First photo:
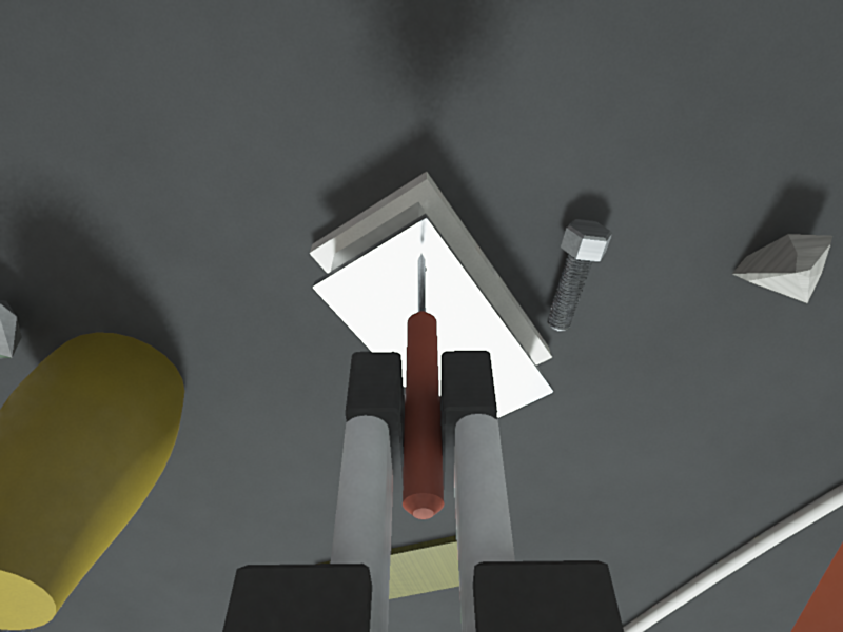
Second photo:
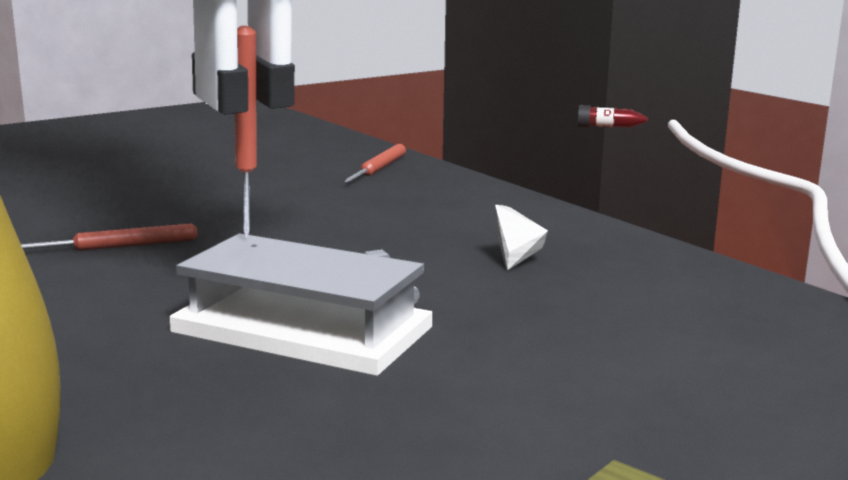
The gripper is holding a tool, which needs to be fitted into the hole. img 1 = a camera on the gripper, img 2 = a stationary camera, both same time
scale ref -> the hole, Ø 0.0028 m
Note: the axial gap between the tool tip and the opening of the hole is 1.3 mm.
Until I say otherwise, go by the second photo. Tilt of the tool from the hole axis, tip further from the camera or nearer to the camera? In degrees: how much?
Further, 6°
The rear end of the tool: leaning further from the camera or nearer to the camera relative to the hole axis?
Nearer
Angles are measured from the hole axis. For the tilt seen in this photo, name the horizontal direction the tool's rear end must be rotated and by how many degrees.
Left, 2°
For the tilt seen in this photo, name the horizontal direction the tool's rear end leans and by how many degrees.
Right, 2°
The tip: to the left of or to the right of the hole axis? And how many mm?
Left, 2.6 mm
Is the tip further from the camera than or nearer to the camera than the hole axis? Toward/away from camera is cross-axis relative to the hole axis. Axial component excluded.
Further
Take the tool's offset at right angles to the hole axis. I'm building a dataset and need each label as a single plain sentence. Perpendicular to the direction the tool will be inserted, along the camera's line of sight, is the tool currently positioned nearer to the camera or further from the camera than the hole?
It is positioned further from the camera.
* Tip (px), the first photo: (421, 252)
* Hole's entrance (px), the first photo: (422, 269)
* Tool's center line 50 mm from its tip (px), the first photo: (422, 394)
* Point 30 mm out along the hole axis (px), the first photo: (424, 334)
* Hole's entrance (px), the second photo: (254, 245)
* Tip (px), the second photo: (246, 237)
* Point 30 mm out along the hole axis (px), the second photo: (250, 164)
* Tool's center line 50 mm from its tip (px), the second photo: (245, 105)
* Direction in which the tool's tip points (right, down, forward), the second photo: [-0.06, 0.91, 0.41]
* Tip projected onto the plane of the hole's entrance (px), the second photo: (246, 241)
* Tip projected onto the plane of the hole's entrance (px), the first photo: (421, 250)
